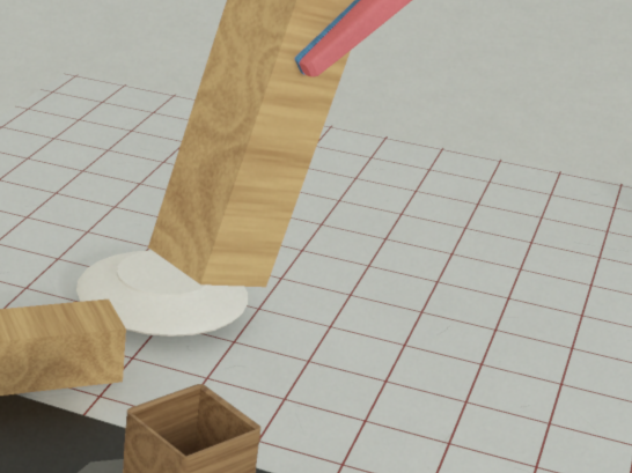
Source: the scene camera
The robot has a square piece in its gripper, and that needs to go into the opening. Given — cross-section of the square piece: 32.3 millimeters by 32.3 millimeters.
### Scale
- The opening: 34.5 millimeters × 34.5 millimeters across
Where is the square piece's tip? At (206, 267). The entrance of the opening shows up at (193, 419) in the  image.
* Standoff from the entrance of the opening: 6.63 cm
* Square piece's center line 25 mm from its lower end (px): (228, 204)
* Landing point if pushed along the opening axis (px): (192, 418)

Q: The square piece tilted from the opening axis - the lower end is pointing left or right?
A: Left
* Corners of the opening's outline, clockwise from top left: (131, 410), (200, 386), (256, 427), (186, 454)

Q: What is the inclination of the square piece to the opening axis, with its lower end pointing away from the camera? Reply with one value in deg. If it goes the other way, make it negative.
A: -10

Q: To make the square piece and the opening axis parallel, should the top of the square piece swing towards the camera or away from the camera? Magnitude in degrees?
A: 10 degrees towards

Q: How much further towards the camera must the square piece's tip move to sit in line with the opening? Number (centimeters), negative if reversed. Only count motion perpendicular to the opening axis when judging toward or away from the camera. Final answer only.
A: 0.07
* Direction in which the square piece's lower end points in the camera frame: [-0.28, 0.89, 0.36]
